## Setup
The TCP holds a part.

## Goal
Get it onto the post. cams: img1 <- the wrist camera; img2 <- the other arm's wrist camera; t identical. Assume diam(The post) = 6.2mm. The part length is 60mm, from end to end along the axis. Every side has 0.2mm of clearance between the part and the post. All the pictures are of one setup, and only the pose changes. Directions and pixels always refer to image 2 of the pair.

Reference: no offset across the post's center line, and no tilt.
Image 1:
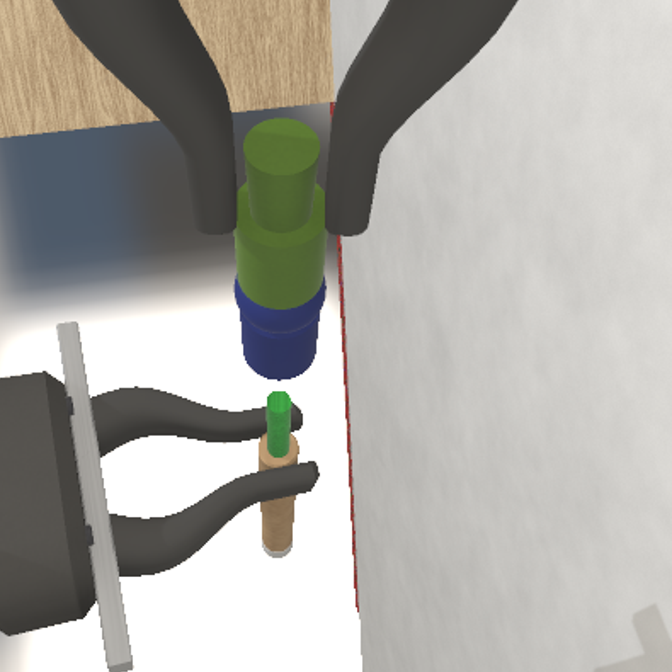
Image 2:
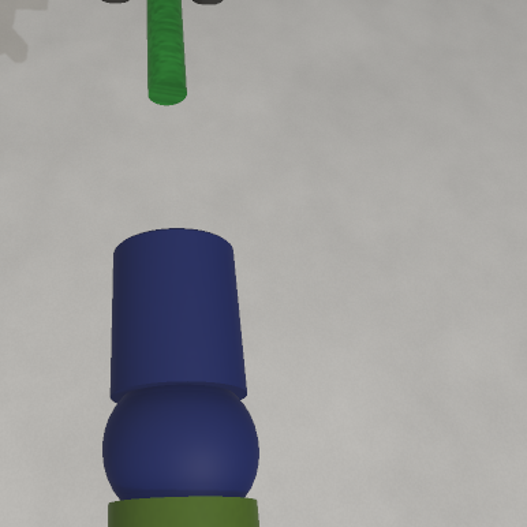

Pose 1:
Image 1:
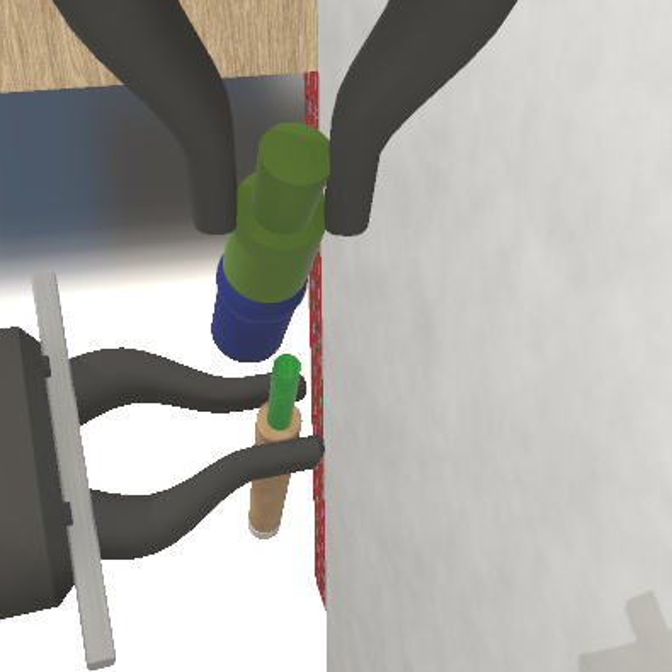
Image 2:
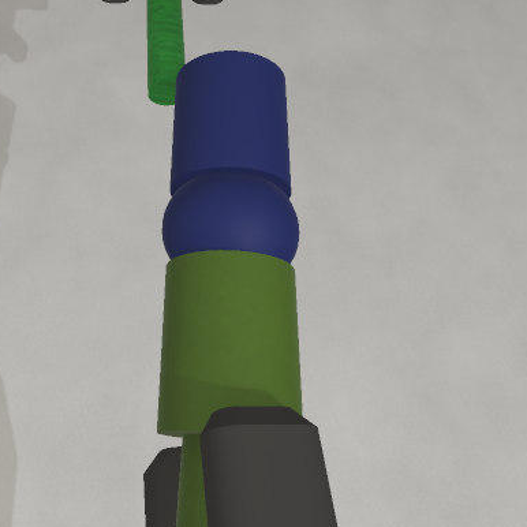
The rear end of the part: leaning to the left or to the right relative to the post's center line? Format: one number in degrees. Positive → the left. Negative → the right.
5
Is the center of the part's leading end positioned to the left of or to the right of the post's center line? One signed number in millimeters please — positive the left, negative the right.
-9.6
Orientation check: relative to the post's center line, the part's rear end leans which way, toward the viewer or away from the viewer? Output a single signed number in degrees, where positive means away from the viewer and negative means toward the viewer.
4
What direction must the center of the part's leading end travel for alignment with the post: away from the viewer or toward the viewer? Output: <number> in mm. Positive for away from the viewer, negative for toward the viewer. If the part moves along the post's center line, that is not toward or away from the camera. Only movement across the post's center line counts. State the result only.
5.7

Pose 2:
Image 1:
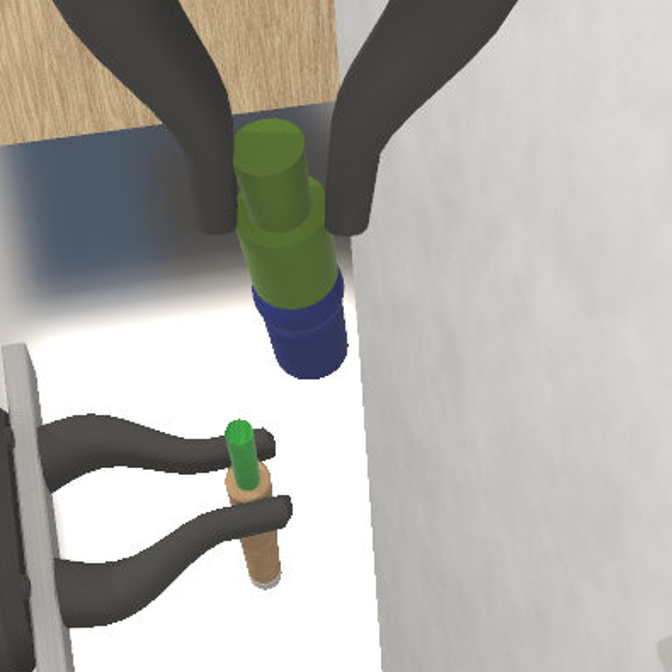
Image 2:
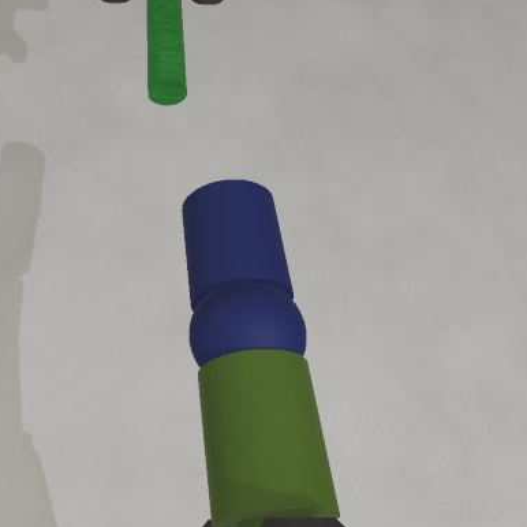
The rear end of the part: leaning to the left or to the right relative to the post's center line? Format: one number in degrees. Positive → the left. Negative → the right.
-2
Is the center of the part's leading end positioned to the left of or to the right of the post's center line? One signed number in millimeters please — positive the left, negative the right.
-8.6
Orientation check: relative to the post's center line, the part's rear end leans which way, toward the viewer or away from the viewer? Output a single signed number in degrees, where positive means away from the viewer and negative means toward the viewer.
-6
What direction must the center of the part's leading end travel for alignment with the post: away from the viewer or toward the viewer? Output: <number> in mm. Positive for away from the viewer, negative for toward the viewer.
-19.9

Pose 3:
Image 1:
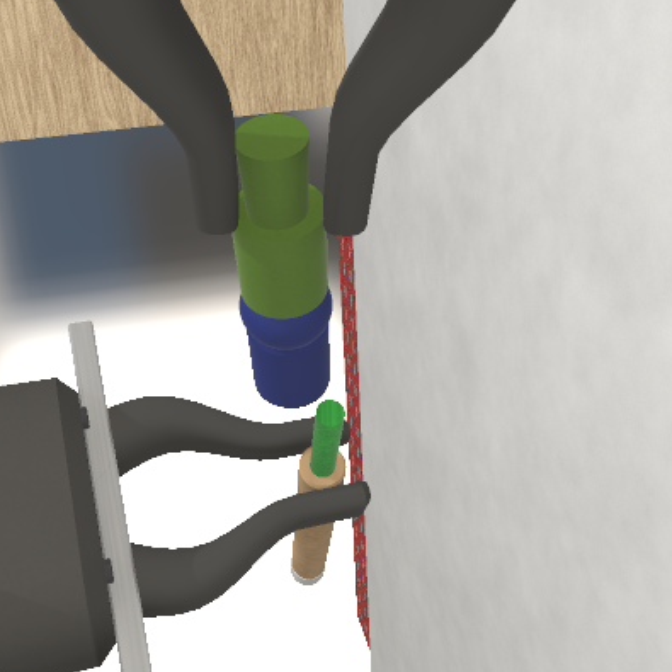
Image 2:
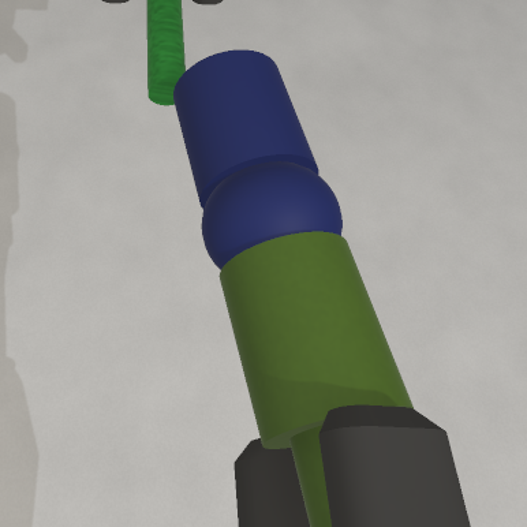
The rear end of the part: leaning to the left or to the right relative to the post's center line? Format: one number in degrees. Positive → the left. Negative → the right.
-9
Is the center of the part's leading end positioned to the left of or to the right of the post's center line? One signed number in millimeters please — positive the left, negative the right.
-8.9
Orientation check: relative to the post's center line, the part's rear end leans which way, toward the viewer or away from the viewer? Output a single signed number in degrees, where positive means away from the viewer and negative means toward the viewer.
-1
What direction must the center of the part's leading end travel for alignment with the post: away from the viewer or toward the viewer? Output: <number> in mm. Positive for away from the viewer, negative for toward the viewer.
5.2

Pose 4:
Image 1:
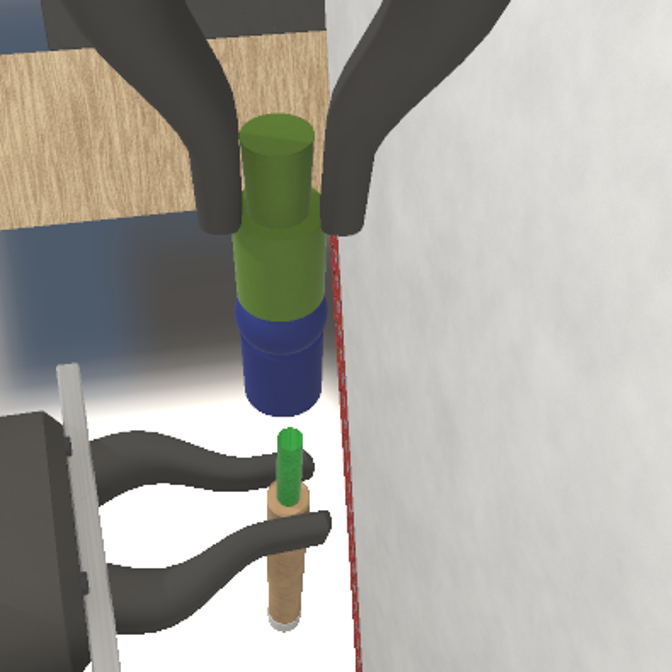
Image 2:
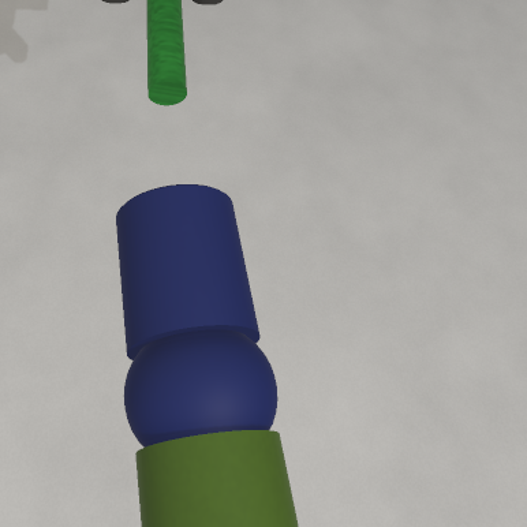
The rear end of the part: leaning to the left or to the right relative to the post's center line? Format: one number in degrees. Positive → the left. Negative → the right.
-5
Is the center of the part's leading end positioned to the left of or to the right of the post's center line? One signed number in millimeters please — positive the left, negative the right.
-0.3
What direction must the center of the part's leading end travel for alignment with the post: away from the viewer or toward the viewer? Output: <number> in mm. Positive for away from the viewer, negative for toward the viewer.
1.9
